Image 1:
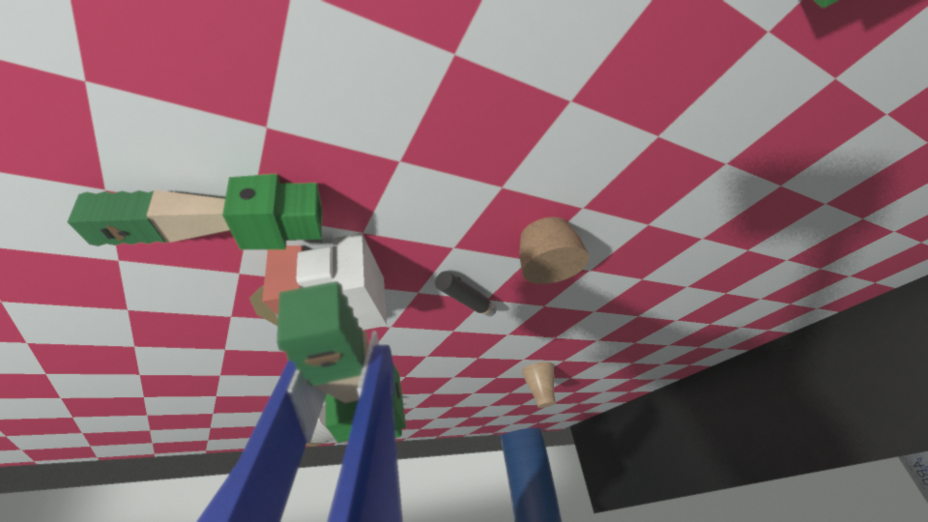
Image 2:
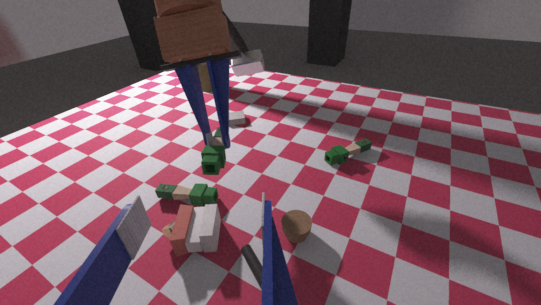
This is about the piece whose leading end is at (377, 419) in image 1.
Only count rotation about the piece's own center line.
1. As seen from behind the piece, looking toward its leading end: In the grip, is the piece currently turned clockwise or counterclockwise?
Counterclockwise
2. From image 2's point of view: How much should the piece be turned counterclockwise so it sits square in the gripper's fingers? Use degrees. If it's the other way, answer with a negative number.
11.2
